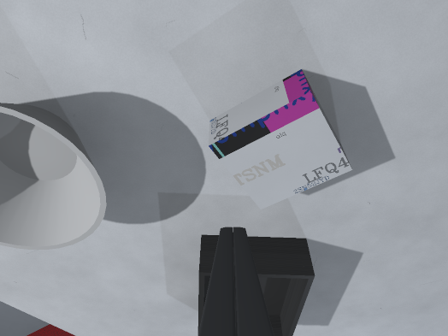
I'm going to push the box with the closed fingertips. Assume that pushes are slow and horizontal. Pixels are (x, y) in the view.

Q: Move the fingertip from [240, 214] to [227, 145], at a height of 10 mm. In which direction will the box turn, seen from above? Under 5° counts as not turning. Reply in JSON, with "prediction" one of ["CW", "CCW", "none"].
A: {"prediction": "CW"}
